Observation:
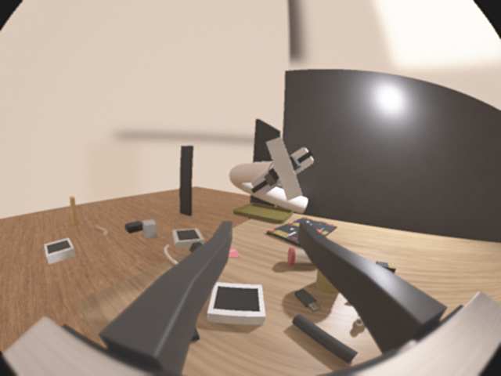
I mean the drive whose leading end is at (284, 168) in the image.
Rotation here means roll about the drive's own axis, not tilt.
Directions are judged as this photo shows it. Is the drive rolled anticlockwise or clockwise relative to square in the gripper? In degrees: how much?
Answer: clockwise, 13°
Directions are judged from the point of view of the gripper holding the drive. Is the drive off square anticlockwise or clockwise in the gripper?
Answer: anticlockwise
